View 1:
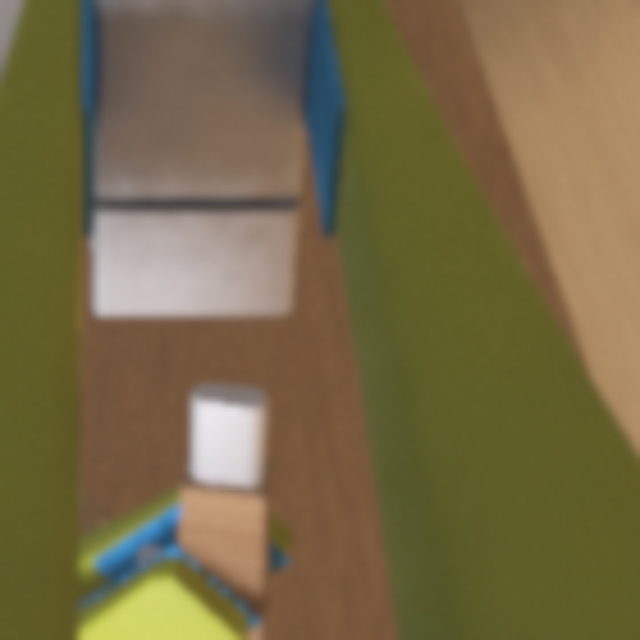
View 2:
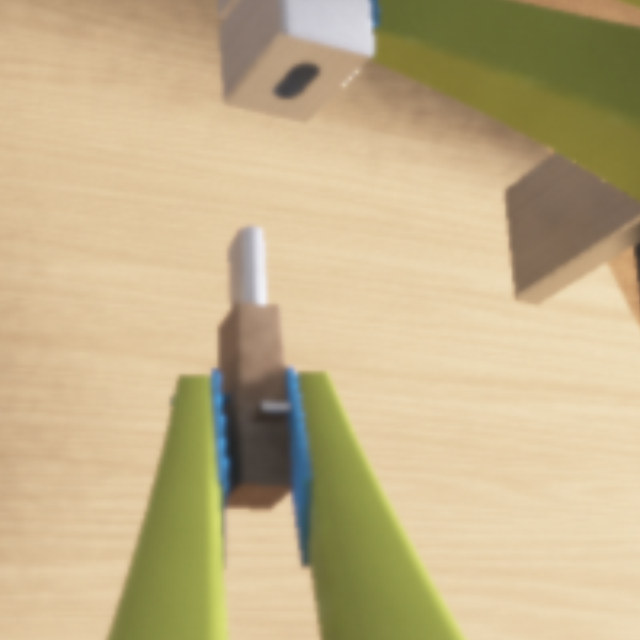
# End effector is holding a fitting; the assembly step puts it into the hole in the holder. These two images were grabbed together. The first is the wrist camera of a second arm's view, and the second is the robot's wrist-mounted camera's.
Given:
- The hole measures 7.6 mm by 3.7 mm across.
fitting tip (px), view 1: (230, 396)
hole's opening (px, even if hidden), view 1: (189, 270)
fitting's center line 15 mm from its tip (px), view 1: (225, 512)
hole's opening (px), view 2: (296, 81)
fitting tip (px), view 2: (244, 239)
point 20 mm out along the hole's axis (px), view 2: (307, 236)
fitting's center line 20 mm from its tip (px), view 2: (252, 406)
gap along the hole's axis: 19.2 mm
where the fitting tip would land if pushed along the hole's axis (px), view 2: (236, 92)
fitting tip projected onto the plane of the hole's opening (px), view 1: (239, 228)

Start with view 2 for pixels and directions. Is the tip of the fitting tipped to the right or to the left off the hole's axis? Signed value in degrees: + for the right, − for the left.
1

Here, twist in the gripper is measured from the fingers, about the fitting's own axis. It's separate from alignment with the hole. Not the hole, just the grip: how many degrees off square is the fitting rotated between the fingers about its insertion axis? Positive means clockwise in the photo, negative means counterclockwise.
14°

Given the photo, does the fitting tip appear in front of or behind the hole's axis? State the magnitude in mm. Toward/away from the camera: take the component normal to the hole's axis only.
1.1 mm behind

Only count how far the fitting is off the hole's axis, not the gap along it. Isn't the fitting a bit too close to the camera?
No

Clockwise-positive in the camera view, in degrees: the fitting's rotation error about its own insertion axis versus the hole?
-10°

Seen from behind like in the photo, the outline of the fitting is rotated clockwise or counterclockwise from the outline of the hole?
counterclockwise
